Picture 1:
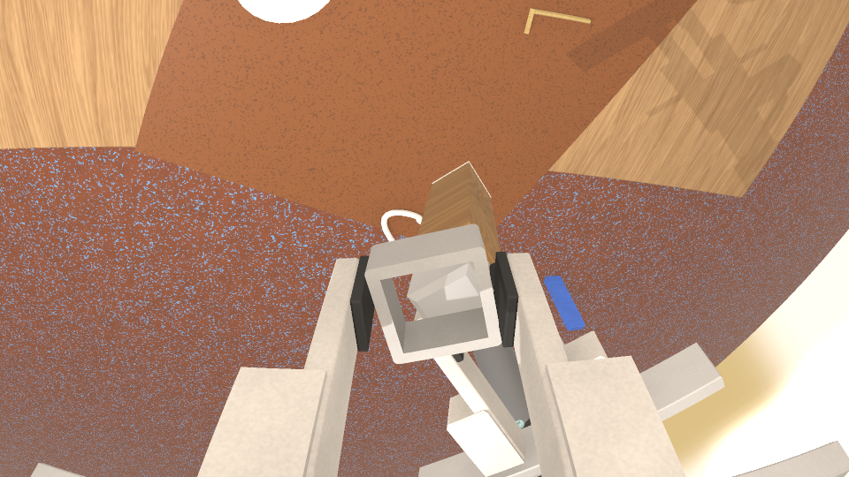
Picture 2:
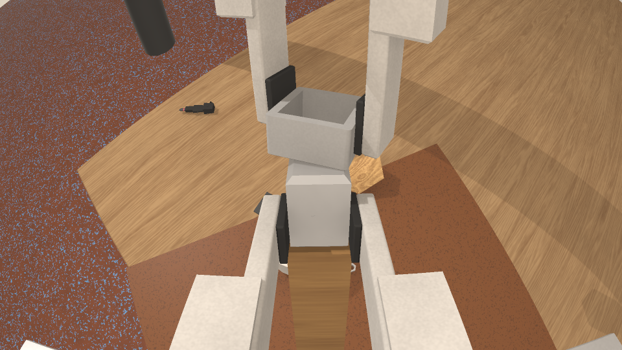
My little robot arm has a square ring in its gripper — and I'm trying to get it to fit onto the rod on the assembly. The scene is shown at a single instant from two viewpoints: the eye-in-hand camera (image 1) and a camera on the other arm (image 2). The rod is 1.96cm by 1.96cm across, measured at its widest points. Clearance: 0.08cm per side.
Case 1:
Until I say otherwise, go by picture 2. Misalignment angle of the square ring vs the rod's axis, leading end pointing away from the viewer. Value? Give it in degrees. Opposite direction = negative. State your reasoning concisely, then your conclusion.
Leading end at (319, 142)
10 mm back along its center line: (320, 116)
If it were straight, that would be at (319, 115)
The difference has a component of 0.9 px toward the viewer
At about 1.04 px/mm, that's 0.9 / 1.04 = 0.9 mm
Its rear end leans asin(0.9 / 10) = 5° that way, so its leading end points away from the viewer
=> 5
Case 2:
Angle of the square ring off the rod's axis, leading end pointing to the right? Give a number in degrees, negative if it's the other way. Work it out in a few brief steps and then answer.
Leading end at (319, 142)
10 mm back along its center line: (320, 116)
If it were straight, that would be at (319, 115)
The difference has a component of 1.4 px to the right
At about 3.03 px/mm, that's 1.4 / 3.03 = 0.5 mm
Its rear end leans asin(0.5 / 10) = 3° that way, so its leading end points to the left
=> -3
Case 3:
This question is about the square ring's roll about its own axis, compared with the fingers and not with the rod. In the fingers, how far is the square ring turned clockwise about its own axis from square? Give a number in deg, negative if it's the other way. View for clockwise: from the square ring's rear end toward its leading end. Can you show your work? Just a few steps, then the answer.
Across its leading end, its midline runs from (283, 135) to (357, 150)
Square in the fingers, that would run from (287, 132) to (355, 154)
So it's rolled about 11° anticlockwise
=> -11
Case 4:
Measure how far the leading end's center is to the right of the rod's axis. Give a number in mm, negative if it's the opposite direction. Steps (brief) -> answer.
Leading end at (319, 142), rod at (318, 162)
Gap along the axis ≈ 1.9 mm
Pushed straight on, it lands at (319, 147)
Its miss has a component of 1.7 px to the right
Scale that way ≈ 3.01 px/mm
Offset = 1.7 / 3.01 = 0.6 mm
=> 0.6
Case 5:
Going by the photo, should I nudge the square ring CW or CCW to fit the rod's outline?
Nudge it 20° CCW.
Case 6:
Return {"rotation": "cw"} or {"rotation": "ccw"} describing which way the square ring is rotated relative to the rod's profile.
{"rotation": "cw"}
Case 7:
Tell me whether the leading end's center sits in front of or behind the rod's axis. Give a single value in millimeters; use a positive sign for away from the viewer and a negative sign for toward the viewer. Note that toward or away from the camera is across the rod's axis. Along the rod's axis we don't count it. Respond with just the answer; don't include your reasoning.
11.1
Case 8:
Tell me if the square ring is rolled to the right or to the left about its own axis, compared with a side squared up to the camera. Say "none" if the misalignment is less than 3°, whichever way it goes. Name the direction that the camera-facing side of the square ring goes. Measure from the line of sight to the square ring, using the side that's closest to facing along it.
Left
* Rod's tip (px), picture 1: (455, 311)
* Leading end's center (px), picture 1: (435, 281)
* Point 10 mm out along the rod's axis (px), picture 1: (454, 330)
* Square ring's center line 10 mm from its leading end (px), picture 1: (436, 301)
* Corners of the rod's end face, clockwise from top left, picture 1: (416, 301), (466, 275), (495, 319), (446, 343)
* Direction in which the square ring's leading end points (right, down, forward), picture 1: [0.00, -0.40, 0.92]
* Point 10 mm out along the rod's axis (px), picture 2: (317, 133)
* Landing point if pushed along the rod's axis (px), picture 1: (435, 278)
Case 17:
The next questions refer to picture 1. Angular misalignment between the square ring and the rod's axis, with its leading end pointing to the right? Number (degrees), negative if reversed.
-5
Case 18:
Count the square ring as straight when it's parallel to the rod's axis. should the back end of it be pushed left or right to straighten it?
left
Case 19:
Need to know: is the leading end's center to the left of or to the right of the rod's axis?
Left
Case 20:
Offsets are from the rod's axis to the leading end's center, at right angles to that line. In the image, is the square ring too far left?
Yes
